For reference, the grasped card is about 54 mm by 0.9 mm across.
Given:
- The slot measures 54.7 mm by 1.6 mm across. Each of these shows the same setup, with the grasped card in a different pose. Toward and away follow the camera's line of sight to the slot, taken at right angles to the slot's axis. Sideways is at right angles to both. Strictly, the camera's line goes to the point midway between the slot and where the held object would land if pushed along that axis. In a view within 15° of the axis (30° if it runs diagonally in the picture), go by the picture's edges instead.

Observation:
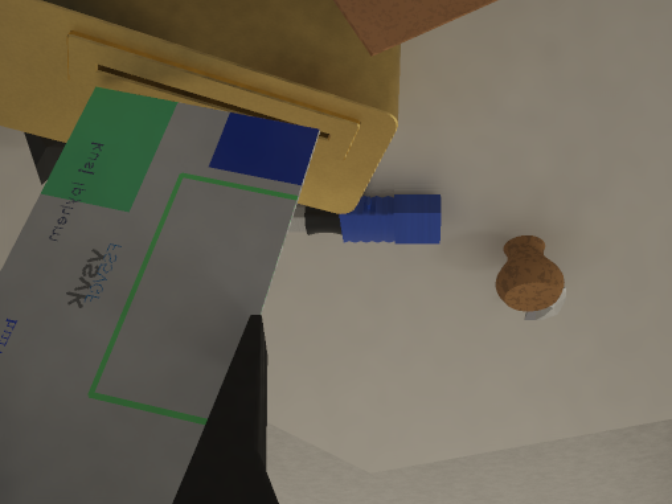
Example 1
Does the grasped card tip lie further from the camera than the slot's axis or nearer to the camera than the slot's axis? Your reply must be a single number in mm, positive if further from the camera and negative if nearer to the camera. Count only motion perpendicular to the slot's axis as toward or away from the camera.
-3.7
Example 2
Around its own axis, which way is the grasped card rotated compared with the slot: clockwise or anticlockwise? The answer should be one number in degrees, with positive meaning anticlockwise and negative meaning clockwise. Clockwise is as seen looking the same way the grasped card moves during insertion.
+21
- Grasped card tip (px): (206, 108)
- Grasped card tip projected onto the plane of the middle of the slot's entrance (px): (213, 90)
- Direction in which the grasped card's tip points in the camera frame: [0.21, -0.90, 0.39]

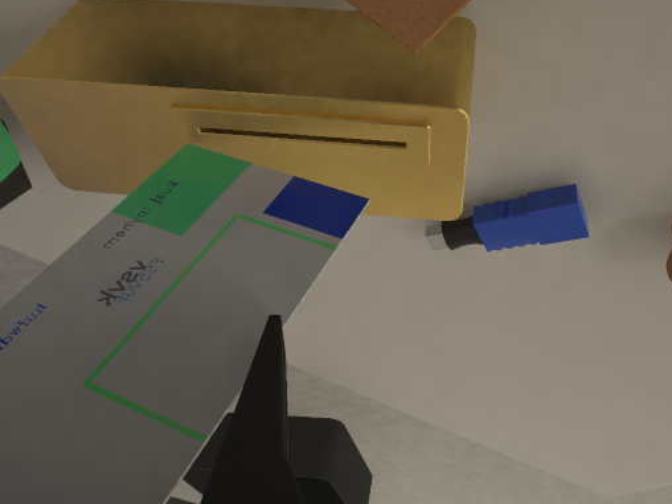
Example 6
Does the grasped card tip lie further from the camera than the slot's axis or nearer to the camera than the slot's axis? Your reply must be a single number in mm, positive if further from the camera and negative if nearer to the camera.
+5.7
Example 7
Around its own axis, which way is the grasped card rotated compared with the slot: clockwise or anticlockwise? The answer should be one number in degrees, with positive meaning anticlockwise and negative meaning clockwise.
0
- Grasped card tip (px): (274, 170)
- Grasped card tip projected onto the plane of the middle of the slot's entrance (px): (283, 148)
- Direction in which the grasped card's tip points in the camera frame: [0.38, -0.63, 0.68]

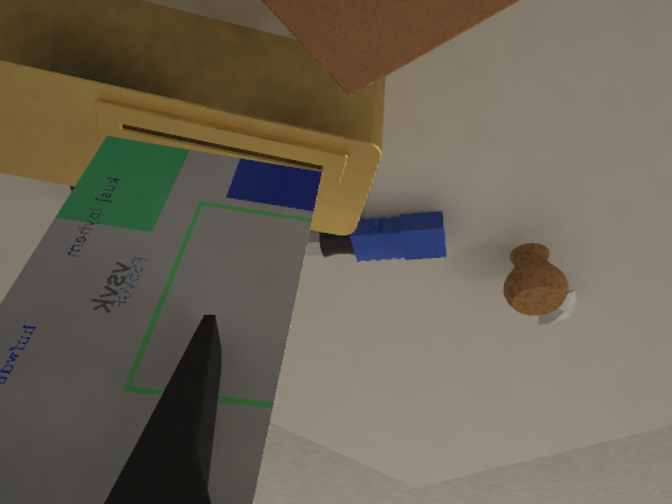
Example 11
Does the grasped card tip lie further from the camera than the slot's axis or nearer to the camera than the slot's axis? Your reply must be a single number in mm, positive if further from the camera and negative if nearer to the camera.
-8.3
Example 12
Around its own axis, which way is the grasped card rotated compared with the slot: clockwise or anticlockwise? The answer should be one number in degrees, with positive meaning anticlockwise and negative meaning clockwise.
+5
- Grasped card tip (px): (217, 155)
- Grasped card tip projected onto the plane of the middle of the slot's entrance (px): (227, 126)
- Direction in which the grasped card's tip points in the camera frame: [0.02, -0.71, 0.71]

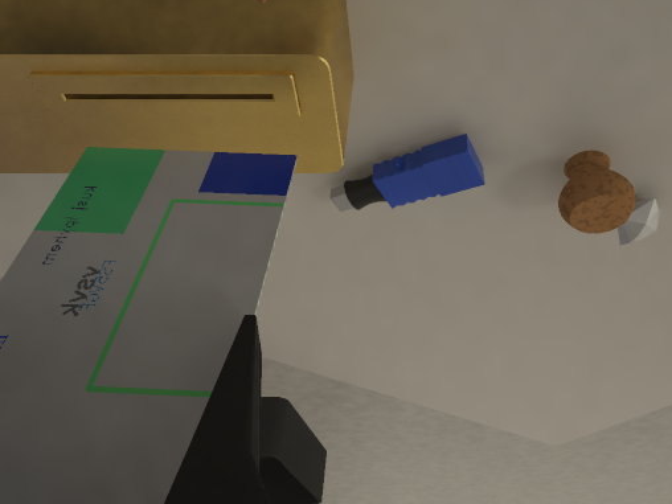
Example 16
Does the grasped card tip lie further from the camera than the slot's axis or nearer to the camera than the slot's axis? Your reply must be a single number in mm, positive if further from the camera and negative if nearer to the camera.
+1.7
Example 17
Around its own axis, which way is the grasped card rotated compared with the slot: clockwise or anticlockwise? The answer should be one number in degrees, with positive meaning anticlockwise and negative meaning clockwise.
-1
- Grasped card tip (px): (192, 151)
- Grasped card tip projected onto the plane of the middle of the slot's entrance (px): (205, 117)
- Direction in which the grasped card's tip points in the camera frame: [0.04, -0.72, 0.69]

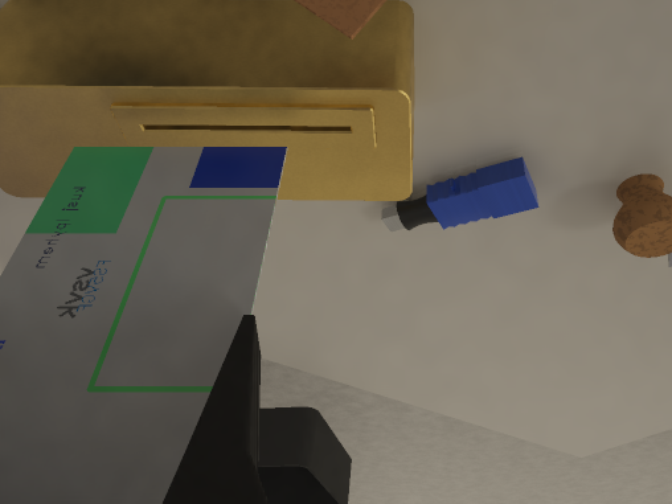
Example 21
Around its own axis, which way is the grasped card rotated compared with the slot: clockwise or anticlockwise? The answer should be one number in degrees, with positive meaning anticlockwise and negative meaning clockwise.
0
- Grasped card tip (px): (181, 147)
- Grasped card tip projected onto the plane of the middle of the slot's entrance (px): (189, 128)
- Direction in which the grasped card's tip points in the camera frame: [0.00, -0.74, 0.67]

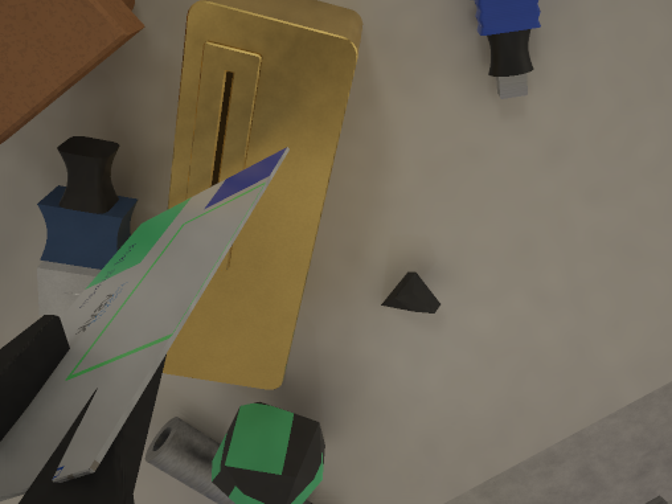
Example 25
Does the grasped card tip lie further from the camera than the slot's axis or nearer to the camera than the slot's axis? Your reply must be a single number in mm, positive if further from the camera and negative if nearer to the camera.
+3.3
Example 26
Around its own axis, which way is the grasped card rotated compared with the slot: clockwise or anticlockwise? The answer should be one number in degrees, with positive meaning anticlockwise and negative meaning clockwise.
-44
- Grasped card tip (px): (211, 188)
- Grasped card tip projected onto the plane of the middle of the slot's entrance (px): (216, 179)
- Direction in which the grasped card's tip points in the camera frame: [0.11, -0.54, 0.83]

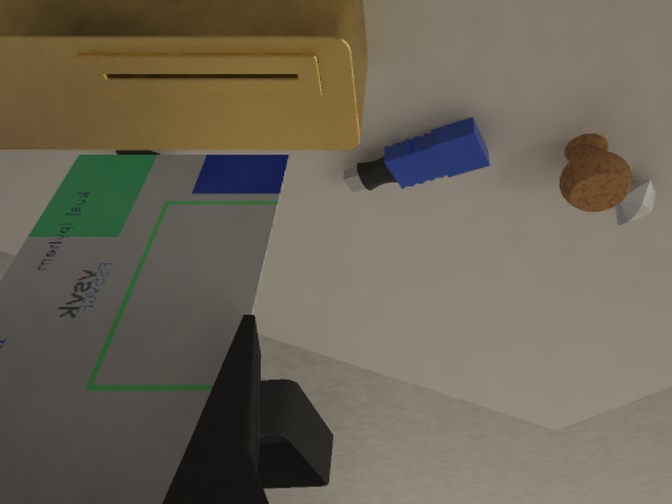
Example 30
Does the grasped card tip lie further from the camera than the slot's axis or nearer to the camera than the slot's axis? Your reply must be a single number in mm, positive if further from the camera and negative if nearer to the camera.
+2.1
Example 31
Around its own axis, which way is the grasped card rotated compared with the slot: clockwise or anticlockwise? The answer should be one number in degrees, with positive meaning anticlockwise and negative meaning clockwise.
0
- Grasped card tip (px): (184, 155)
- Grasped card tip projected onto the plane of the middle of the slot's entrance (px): (211, 87)
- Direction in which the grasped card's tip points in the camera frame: [0.00, -0.71, 0.71]

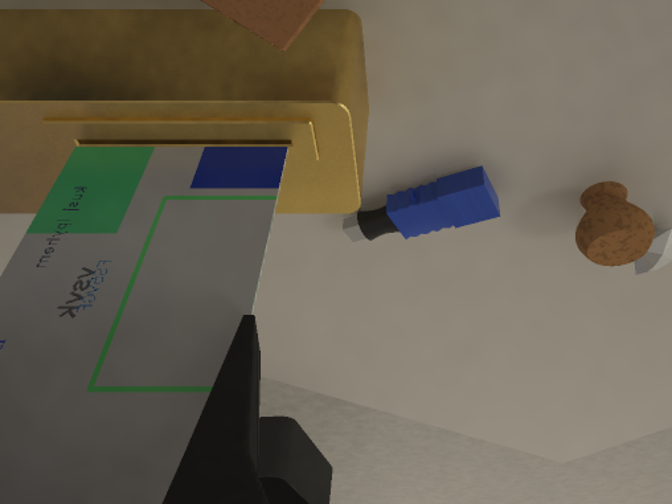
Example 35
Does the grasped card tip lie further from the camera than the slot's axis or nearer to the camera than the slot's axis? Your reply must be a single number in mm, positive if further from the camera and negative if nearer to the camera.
0.0
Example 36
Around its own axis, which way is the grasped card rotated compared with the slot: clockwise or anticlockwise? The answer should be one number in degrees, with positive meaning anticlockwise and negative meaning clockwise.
0
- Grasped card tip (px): (182, 147)
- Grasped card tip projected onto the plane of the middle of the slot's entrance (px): (184, 143)
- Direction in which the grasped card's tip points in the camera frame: [0.00, -0.74, 0.67]
